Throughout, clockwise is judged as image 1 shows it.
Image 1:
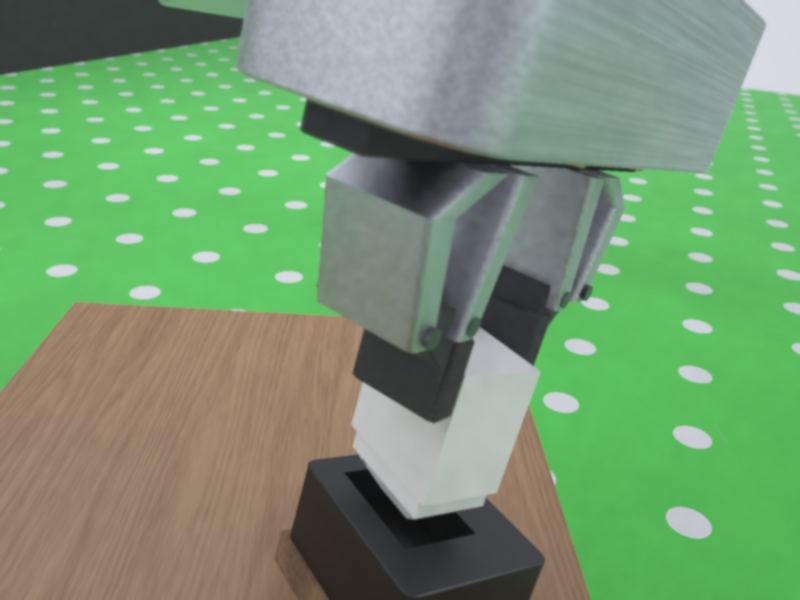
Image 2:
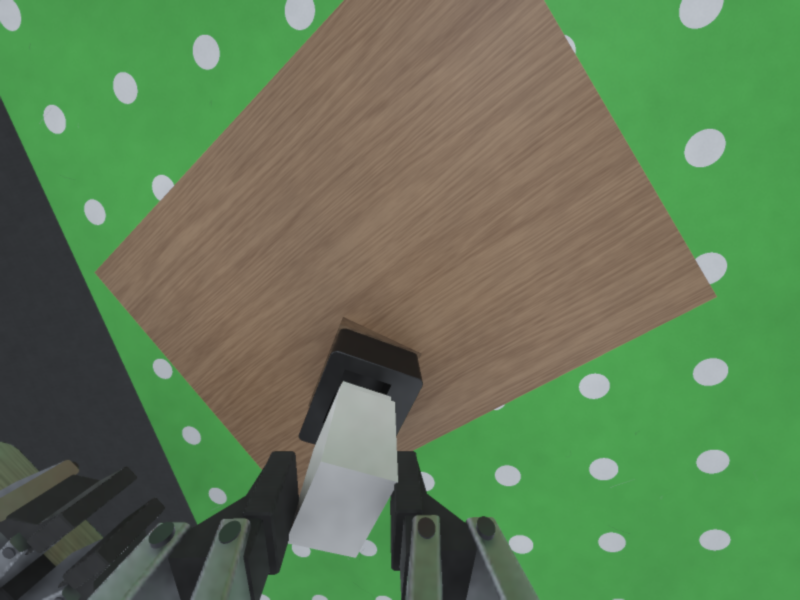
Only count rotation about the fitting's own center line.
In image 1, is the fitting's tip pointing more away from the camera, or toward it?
Away

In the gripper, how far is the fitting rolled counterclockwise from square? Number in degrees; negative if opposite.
-19.9
